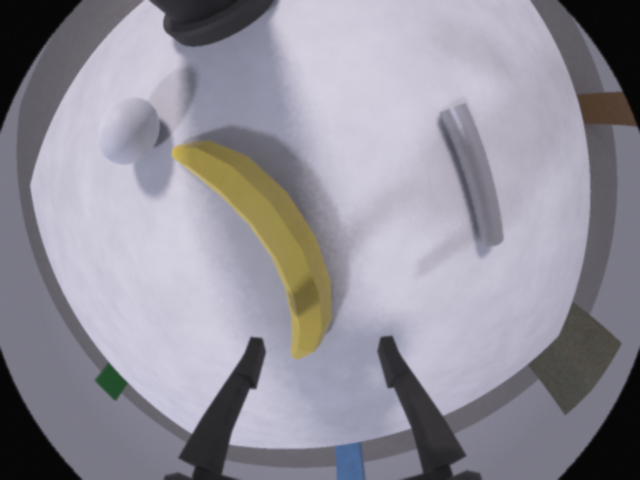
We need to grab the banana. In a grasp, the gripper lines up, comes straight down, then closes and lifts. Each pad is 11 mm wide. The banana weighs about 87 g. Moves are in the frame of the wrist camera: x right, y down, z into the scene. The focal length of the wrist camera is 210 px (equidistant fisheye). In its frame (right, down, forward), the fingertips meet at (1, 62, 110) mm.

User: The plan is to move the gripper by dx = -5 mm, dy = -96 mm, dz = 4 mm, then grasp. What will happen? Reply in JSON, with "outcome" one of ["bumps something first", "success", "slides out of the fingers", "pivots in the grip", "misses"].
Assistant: {"outcome": "bumps something first"}

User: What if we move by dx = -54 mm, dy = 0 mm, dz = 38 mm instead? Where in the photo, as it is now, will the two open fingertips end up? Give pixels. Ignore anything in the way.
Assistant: (214, 316) and (294, 322)

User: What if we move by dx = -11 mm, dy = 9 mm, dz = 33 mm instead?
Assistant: (261, 334) and (351, 335)

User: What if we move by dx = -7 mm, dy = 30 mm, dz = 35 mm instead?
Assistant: (270, 356) and (355, 357)

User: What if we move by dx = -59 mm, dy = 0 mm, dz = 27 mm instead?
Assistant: (202, 319) and (285, 327)
